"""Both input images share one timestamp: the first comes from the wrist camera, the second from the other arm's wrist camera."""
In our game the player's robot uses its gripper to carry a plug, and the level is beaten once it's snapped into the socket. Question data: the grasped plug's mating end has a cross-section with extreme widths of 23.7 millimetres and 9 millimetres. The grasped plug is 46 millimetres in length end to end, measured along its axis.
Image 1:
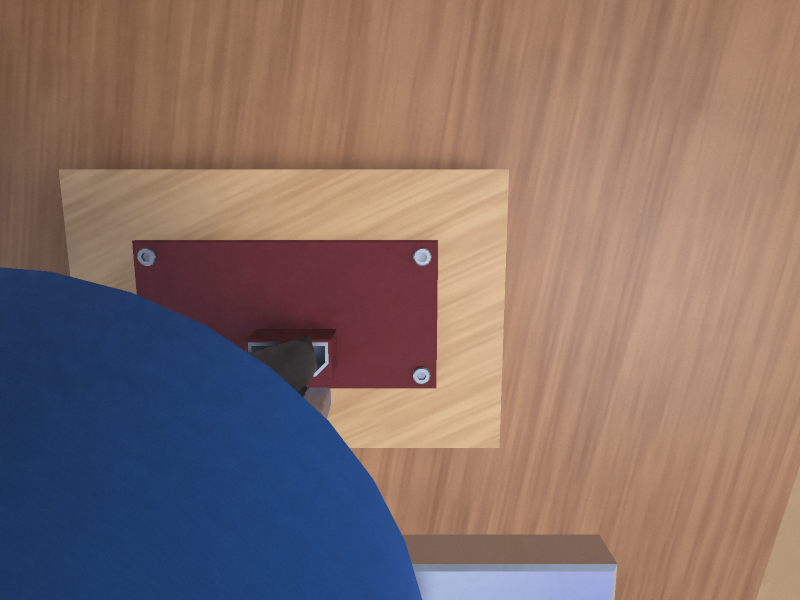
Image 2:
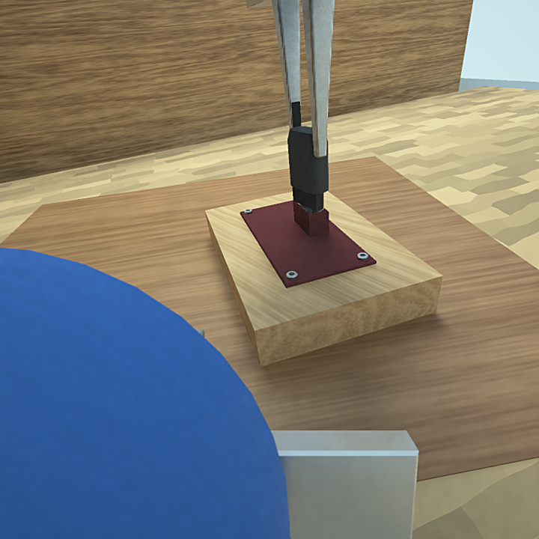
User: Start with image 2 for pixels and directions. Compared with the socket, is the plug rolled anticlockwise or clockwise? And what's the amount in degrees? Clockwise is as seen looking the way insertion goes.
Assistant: 16 degrees anticlockwise

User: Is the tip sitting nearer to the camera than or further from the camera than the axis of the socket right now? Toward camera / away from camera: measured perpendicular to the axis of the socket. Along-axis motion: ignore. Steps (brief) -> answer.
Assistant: Image 2: tip at (309, 204), socket at (310, 205)
Image 1: tip at (279, 358), socket at (288, 359)
Let g be the gap along the axis, d the offset away from image 2's camera, and s the offset to the right in image 2
s ≈ -0.1 mm
In image 2 it looks 0.8 mm out along the axis: 0.92 g + 0.4 d = 0.8
In image 1 it looks -2.7 mm across the axis (right is positive): 0.96 d + 0.27 s = -2.7
Solving: g = 2.1 mm, d = -2.8 mm
Final answer: Nearer
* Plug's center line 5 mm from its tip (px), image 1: (275, 362)
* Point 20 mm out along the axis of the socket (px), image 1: (273, 379)
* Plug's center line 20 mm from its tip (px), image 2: (308, 173)
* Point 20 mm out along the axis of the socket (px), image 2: (308, 175)
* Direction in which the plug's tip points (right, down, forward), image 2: [0.10, 0.83, 0.54]
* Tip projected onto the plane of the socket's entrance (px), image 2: (310, 207)
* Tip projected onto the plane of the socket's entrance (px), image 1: (280, 356)

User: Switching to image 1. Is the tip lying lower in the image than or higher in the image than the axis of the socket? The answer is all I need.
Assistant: Higher
